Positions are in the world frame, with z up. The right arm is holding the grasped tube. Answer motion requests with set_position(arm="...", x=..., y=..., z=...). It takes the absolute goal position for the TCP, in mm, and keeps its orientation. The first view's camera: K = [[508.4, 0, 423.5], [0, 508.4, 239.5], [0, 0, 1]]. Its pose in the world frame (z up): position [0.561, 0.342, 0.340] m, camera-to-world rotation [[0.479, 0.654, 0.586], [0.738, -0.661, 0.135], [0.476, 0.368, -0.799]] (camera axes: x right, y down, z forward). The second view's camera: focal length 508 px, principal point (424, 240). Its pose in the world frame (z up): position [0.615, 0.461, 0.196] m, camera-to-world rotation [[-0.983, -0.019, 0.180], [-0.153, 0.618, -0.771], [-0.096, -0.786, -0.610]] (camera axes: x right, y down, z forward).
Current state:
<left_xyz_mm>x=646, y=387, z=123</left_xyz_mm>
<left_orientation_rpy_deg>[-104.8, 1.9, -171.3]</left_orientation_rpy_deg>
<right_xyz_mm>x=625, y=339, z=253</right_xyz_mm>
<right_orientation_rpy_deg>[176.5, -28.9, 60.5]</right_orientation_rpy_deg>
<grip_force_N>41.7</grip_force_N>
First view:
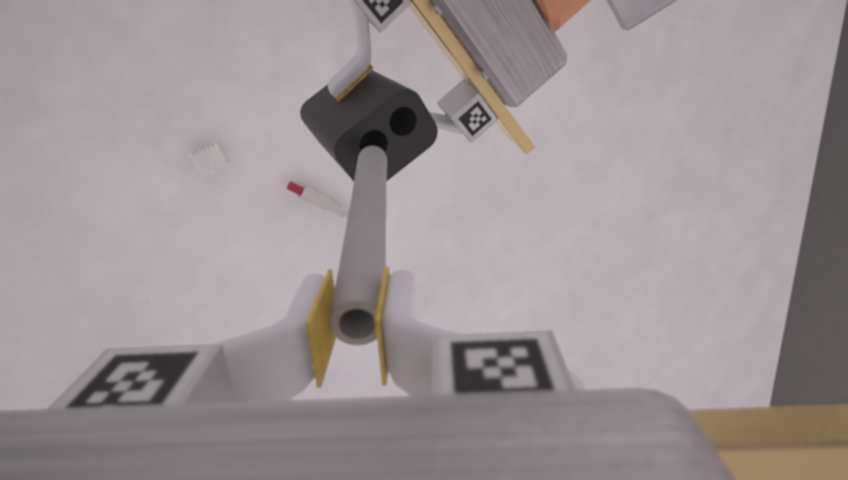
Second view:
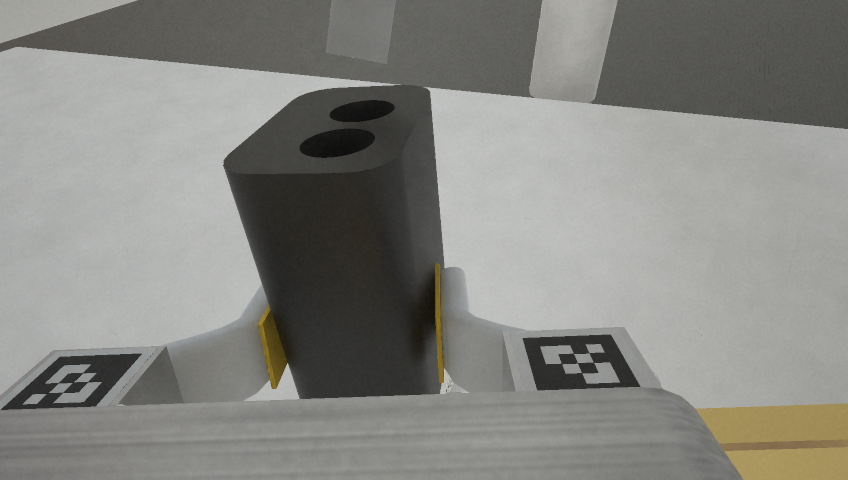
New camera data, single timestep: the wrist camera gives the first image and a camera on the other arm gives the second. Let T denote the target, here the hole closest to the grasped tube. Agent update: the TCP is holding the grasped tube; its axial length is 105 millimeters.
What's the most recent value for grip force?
41.7 N
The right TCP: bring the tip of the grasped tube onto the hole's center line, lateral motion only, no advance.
set_position(arm="right", x=624, y=344, z=253)
